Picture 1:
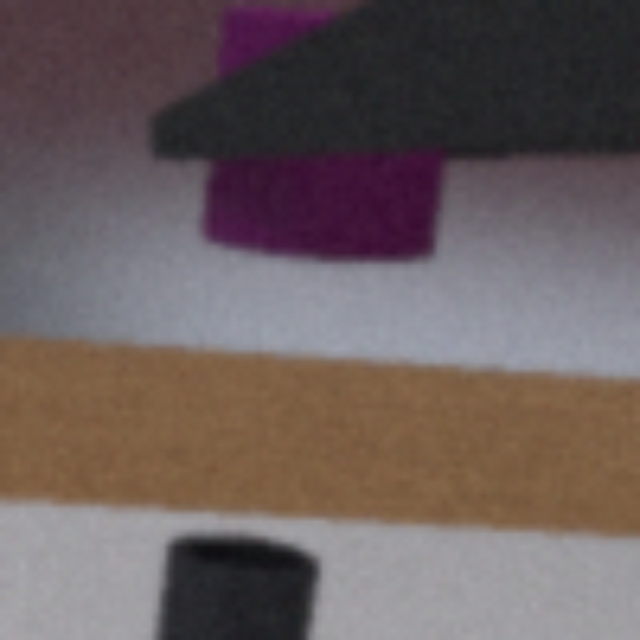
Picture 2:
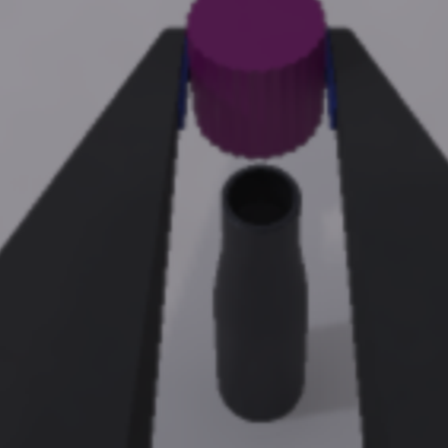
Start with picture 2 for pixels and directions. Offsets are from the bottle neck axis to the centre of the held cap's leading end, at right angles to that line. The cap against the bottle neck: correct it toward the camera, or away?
away
